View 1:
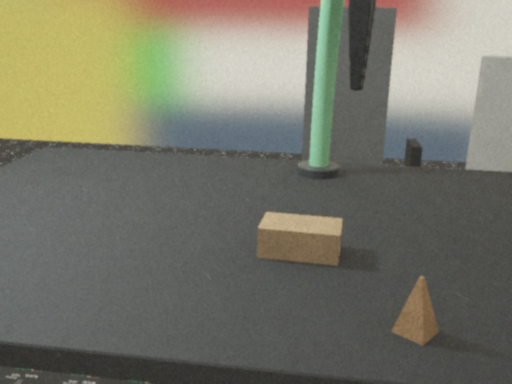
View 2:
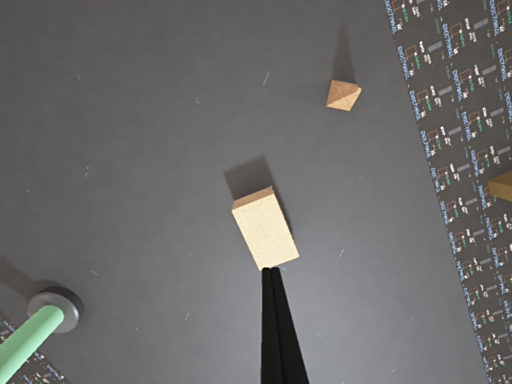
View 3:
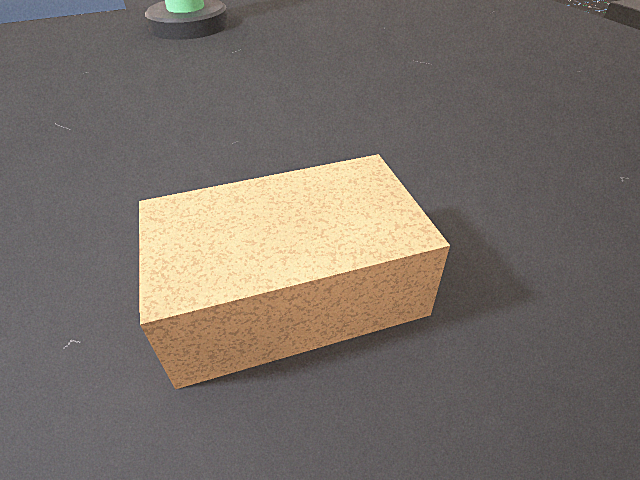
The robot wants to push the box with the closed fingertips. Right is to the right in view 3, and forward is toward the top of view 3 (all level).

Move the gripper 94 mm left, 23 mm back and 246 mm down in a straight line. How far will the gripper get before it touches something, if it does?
About 201 mm
